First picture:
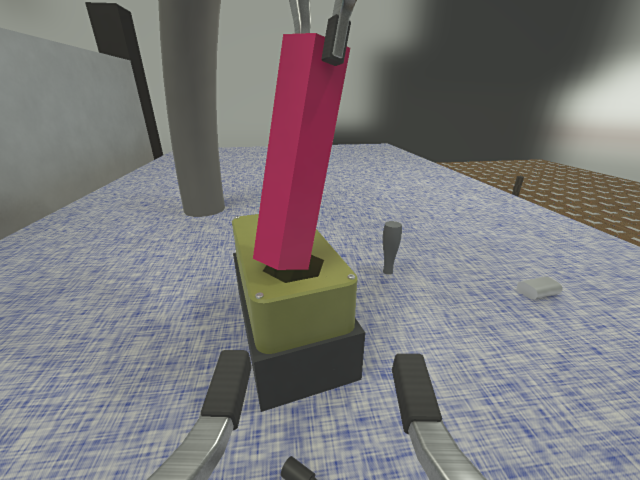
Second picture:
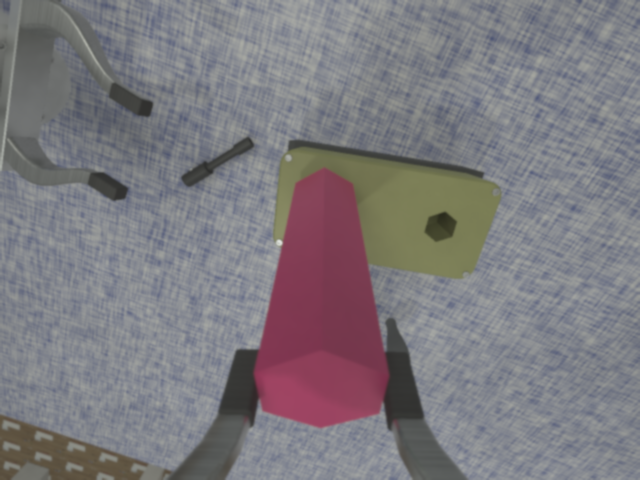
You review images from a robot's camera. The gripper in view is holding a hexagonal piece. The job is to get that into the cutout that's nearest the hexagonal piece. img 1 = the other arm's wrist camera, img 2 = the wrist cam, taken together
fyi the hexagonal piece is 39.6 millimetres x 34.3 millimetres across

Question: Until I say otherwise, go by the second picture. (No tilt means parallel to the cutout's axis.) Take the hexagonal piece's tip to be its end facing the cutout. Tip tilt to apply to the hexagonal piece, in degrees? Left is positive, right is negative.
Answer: -3.5°
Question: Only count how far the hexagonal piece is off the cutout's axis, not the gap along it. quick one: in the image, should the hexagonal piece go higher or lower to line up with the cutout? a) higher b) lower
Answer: b
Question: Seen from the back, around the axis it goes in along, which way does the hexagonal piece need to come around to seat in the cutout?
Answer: Clockwise
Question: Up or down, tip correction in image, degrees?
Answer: Down 14.3°
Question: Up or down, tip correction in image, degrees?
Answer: Down 14.3°
